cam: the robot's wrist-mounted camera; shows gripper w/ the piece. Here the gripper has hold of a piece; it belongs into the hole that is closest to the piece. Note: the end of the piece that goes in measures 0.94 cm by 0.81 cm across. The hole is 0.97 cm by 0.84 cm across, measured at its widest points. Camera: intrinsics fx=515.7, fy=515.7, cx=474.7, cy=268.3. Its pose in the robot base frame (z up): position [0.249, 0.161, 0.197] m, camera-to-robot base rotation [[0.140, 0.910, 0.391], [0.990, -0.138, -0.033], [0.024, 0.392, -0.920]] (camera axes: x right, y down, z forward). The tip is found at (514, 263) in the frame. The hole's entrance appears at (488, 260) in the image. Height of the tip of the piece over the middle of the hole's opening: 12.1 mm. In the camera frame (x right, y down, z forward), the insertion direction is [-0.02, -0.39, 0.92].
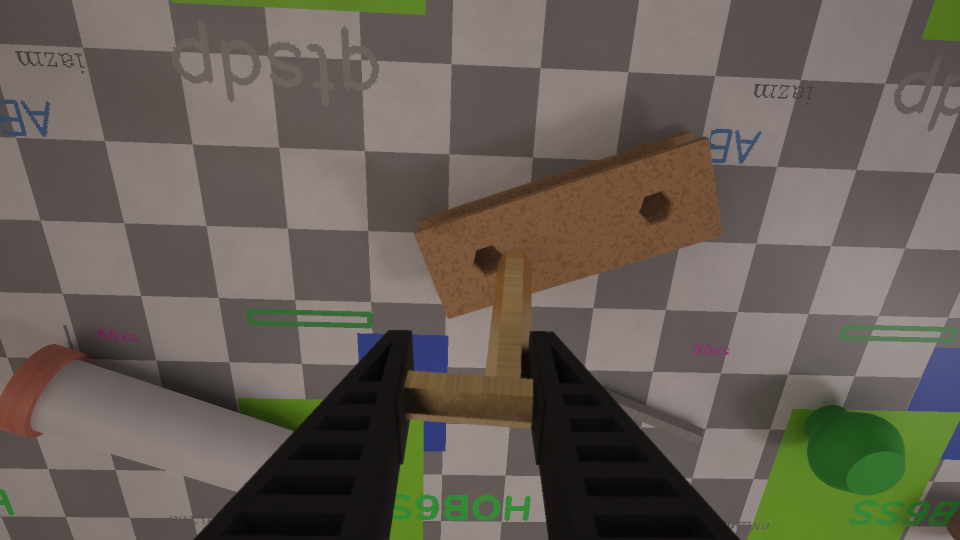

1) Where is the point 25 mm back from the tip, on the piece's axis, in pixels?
(511, 313)

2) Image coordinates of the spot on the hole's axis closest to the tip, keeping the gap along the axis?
(490, 276)

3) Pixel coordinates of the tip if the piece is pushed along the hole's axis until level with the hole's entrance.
(510, 247)

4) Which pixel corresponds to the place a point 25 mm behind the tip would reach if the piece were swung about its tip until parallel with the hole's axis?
(524, 303)

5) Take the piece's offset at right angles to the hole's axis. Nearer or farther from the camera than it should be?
nearer

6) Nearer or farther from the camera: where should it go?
farther

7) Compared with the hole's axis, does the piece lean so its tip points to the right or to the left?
right

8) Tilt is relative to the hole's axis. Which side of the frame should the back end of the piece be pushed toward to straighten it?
Right

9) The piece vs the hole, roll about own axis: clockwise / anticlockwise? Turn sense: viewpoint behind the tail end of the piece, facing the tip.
clockwise

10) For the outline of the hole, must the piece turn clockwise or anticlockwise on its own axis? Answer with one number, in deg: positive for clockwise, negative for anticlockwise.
-19

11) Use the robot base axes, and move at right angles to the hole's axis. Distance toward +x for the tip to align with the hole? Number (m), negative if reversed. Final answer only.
+0.0032

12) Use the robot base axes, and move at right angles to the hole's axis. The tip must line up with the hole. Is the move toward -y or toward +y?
-y

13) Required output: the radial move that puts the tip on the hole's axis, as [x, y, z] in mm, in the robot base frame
[3.2, -7.3, 0.0]

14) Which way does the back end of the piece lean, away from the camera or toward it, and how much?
Away from the camera, 5 degrees.

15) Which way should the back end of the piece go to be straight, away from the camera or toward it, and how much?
Toward the camera, 5 degrees.

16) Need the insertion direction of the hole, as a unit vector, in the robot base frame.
[0.00, 0.00, -1.00]

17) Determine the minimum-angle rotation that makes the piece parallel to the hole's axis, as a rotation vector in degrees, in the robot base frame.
[-8, -6, 0]
